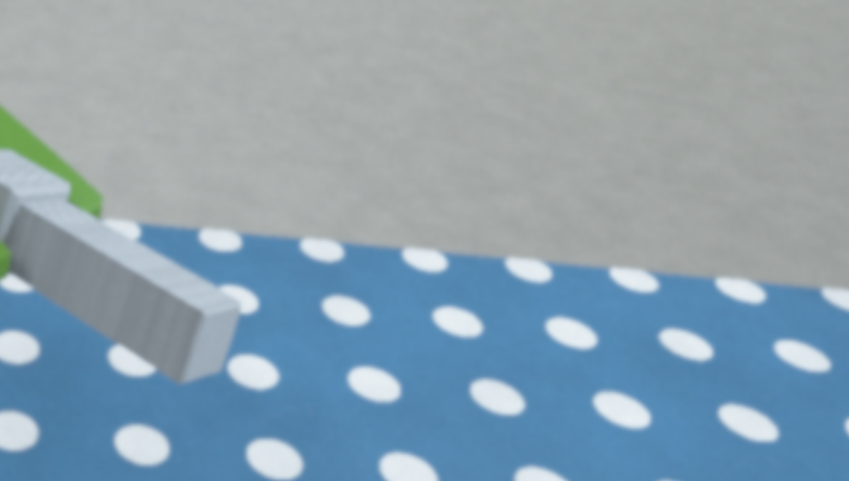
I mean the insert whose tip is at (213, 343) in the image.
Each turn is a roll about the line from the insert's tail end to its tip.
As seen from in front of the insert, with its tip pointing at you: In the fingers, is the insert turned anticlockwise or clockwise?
Clockwise

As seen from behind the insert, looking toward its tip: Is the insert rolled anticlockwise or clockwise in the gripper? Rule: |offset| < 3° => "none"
Anticlockwise
